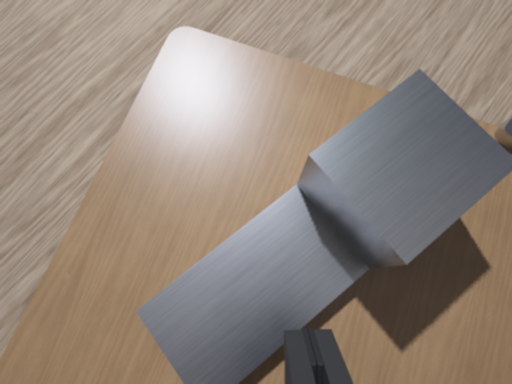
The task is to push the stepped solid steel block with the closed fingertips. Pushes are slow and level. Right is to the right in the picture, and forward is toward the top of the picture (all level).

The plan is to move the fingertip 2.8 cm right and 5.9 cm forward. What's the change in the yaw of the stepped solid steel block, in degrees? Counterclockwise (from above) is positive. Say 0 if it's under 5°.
0

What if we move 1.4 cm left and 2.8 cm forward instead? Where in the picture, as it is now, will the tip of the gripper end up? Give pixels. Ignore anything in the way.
[263, 268]
